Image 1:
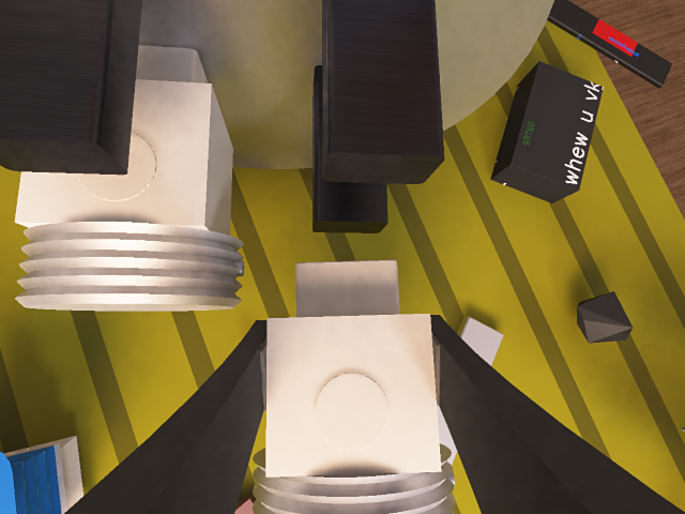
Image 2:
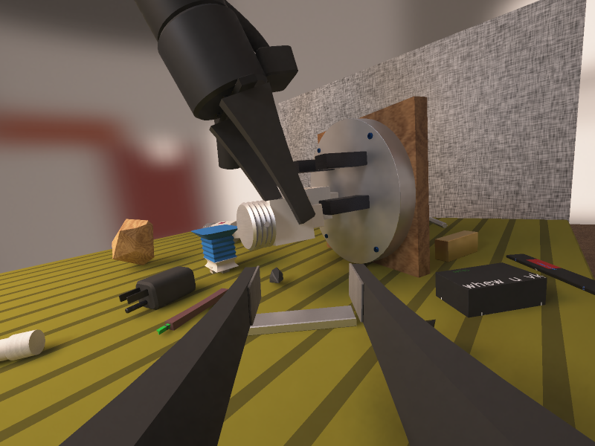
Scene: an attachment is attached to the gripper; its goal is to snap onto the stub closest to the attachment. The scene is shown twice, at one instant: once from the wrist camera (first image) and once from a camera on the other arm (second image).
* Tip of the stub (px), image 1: (349, 227)
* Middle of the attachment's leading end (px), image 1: (346, 267)
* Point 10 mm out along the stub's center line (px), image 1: (349, 260)
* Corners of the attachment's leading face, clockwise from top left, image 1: (295, 262), (397, 259), (389, 271), (302, 273)
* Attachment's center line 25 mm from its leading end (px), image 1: (348, 349)
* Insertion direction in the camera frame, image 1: [-0.01, -0.98, 0.18]
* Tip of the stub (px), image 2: (324, 207)
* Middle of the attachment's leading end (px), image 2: (315, 215)
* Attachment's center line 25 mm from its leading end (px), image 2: (293, 219)
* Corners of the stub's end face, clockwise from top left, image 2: (318, 200), (329, 201), (331, 215), (319, 213)
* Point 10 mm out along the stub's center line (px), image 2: (316, 209)
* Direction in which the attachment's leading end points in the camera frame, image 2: [0.88, -0.15, 0.45]
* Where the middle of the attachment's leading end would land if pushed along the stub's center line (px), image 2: (325, 214)
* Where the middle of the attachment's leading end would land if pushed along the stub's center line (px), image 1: (345, 232)

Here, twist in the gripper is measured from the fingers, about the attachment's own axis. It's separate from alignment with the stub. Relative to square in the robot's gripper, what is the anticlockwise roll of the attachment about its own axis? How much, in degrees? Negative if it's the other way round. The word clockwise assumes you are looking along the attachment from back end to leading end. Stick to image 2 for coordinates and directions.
0

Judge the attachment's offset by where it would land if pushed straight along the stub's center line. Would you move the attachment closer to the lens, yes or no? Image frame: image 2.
Yes

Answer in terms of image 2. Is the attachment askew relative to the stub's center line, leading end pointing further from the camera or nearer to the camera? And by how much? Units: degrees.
1° further

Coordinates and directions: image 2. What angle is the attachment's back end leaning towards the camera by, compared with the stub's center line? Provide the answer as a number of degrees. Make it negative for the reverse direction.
1

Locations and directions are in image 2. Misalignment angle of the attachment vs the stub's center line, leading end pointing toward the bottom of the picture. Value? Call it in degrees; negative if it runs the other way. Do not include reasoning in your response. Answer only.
1
